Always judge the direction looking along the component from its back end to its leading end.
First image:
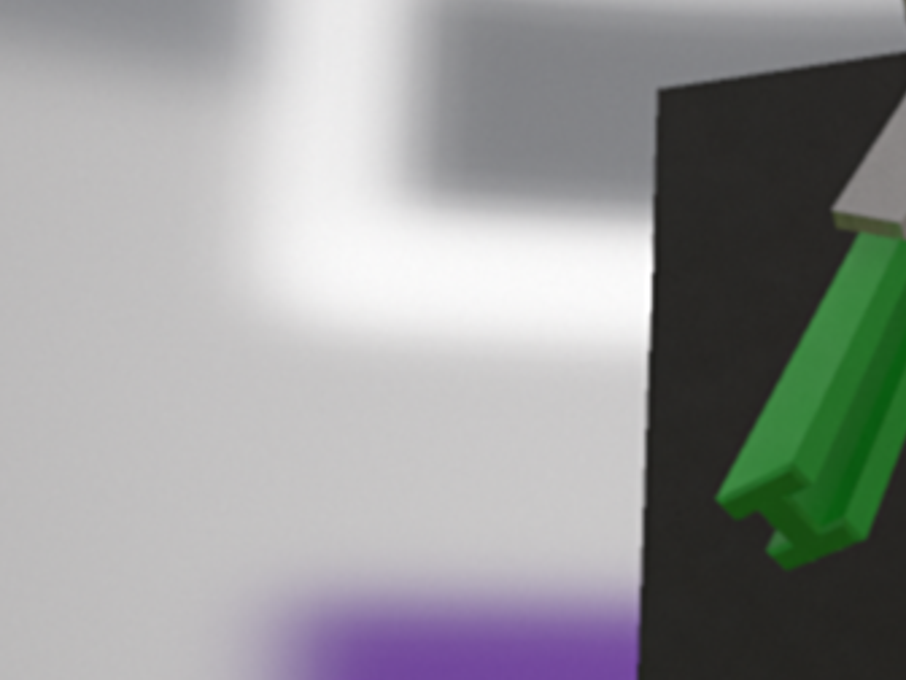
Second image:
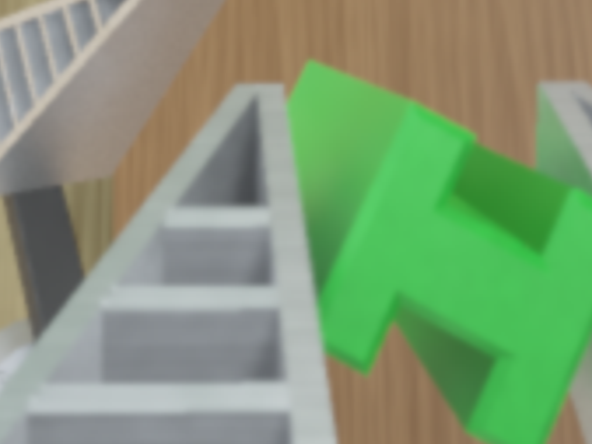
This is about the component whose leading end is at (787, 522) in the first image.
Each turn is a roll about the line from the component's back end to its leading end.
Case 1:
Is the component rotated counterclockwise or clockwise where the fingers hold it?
clockwise
